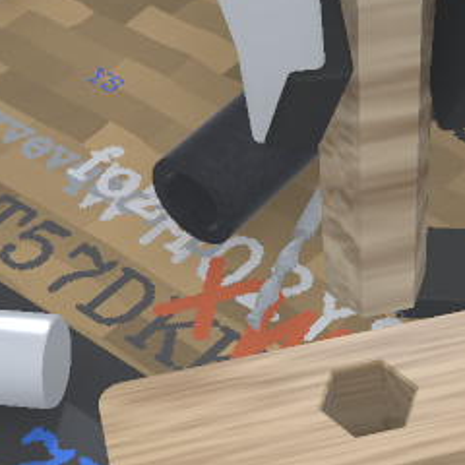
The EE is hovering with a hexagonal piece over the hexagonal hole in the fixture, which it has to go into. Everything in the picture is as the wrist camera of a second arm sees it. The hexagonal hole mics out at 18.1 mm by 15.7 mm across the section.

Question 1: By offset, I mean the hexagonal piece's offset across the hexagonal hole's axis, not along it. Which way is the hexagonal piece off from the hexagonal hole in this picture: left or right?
right
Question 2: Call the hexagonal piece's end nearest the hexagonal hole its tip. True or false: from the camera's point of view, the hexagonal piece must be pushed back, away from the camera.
False
